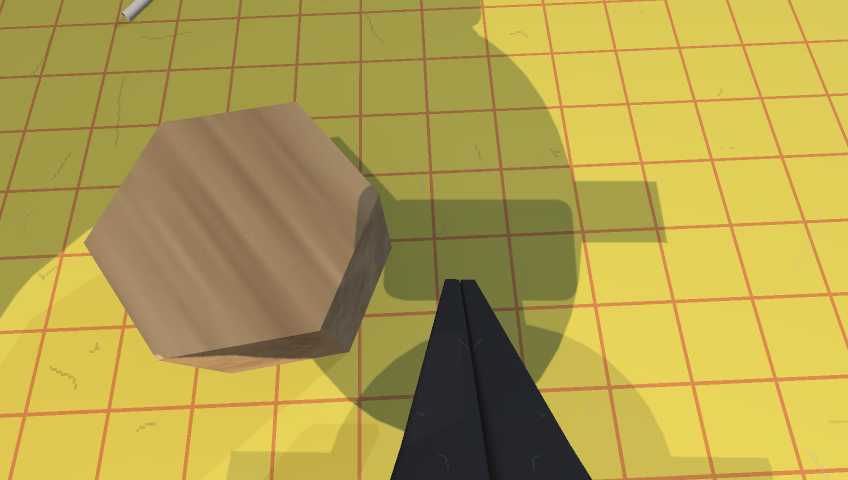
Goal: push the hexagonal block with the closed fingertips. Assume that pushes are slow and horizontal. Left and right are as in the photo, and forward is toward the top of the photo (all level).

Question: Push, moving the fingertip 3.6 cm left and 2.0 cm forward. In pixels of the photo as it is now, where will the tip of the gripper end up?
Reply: [312, 229]

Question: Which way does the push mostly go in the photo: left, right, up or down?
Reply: left

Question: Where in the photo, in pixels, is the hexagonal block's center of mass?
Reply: [261, 245]

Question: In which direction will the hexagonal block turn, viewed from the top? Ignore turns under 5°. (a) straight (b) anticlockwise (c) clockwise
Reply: b
